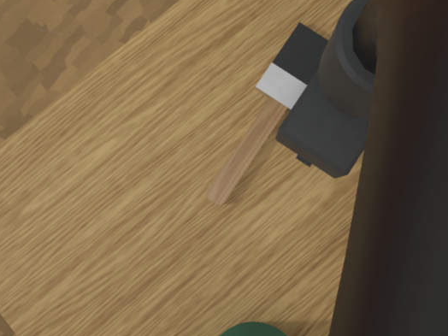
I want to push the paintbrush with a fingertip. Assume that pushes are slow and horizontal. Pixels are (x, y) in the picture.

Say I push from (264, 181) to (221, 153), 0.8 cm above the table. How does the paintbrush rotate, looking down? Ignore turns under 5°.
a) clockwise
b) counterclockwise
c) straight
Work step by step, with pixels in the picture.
In the picture, it goes mostly left.
The center of mass is at (279, 101).
The push's line passes below the center of mass.
Pushing left, below the center of mass, turns it clockwise.
Answer: a
